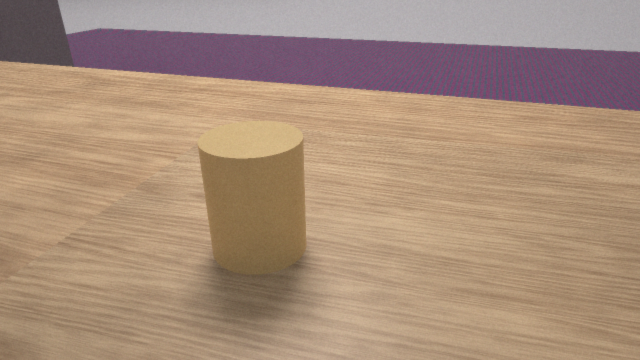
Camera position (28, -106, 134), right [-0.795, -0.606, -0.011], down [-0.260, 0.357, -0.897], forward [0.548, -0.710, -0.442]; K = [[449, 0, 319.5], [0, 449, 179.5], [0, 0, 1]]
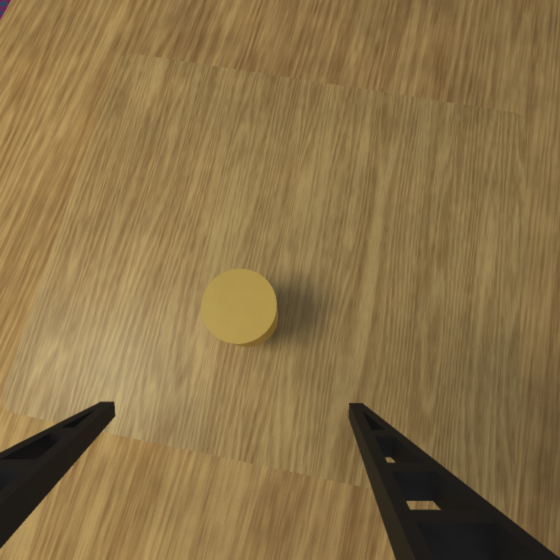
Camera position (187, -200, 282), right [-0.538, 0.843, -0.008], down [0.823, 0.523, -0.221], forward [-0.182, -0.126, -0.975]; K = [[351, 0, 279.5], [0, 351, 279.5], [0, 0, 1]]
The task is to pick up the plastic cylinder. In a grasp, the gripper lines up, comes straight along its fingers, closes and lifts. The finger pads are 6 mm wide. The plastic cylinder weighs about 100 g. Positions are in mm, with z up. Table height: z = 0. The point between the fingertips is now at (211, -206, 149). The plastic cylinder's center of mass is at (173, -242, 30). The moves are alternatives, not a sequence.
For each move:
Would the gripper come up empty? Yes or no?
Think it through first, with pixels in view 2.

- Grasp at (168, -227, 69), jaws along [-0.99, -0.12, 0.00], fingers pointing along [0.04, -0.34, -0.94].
Open fingertips: (230, 372) and (291, 249)
Their height above the table: 69 mm
Way in: clear.
Between the pads: nothing. They close 9 mm short of it.
Answer: Yes

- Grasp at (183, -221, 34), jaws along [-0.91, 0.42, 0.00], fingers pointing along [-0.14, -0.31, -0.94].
Open fingertips: (208, 372) and (309, 306)
Their height above the table: 34 mm
Way in: clear.
The fingers overlap it by 10 mm from their tips.
They only catch its edge, so the first finger pushes it aside.
Answer: Yes

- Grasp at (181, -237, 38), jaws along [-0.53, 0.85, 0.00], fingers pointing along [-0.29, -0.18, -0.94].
Open fingertips: (181, 322) and (302, 322)
Their height above the table: 38 mm
Way in: clear.
The fingers overlap it by 25 mm from their tips.
Width at the pads: 46 mm
Once gripped, the pads press on it about 15° from head-on.
Weight: about 100 g
Center of mass: (243, 311)
The pads can hold that.
Answer: No

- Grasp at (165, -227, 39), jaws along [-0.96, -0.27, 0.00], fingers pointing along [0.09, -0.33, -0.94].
Open fingertips: (248, 370) and (283, 255)
Their height above the table: 39 mm
Way in: clear.
The fingers overlap it by 22 mm from their tips.
They meet a corner or a slope.
That's too steep for friction to hold.
Answer: Yes

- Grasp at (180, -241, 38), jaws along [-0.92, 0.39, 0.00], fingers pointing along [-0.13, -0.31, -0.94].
Open fingertips: (186, 353) and (287, 285)
Their height above the table: 38 mm
Way in: clear.
The fingers overlap it by 25 mm from their tips.
Width at the pads: 48 mm
Once gripped, the pads press on it head-on.
Weight: about 100 g
Center of mass: (243, 311)
The pads can hold that.
Answer: No

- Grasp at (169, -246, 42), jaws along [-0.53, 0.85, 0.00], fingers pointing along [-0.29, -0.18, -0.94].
Open fingertips: (180, 300) and (301, 301)
Their height above the table: 42 mm
Way in: clear.
The fingers overlap it by 21 mm from their tips.
Width at the pads: 47 mm
Once gripped, the pads press on it head-on.
Weight: about 100 g
Center of mass: (243, 311)
The pads can hold that.
Answer: No

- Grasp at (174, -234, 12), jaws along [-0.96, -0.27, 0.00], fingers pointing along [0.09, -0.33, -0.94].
Open fingertips: (237, 374) and (270, 269)
Their height above the table: 12 mm
Way in: clear.
The fingers overlap it by 51 mm from their tips.
Width at the pads: 46 mm
Once gripped, the pads press on it about 15° from head-on.
Weight: about 100 g
Center of mass: (243, 311)
The pads can hold that.
Answer: No

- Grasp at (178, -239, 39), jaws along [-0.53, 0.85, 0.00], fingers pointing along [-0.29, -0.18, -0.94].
Open fingertips: (182, 317) and (303, 317)
Their height above the table: 39 mm
Way in: clear.
The fingers overlap it by 24 mm from their tips.
Width at the pads: 47 mm
Once gripped, the pads press on it about 5° from head-on.
Weight: about 100 g
Center of mass: (243, 311)
The pads can hold that.
Answer: No
